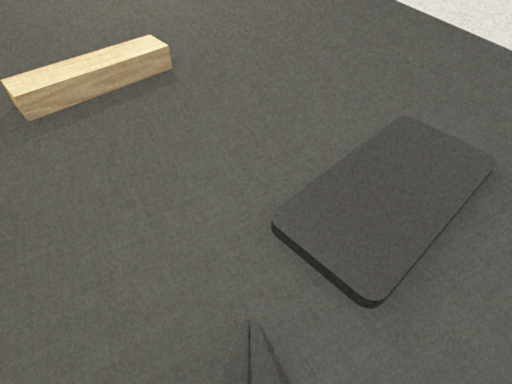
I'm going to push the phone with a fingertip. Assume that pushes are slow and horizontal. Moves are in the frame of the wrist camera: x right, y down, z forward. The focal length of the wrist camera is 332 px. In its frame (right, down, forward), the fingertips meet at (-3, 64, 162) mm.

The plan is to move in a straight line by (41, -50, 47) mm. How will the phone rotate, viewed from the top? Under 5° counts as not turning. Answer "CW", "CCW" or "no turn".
CW

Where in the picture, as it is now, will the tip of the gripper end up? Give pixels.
(315, 214)

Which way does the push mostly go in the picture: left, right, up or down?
up

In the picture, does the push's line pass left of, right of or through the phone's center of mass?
Left of it

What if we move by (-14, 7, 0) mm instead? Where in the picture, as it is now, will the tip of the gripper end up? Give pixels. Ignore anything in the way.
(221, 336)

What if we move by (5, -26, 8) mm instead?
(258, 266)

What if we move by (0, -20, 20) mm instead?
(250, 272)

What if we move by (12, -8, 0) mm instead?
(274, 306)
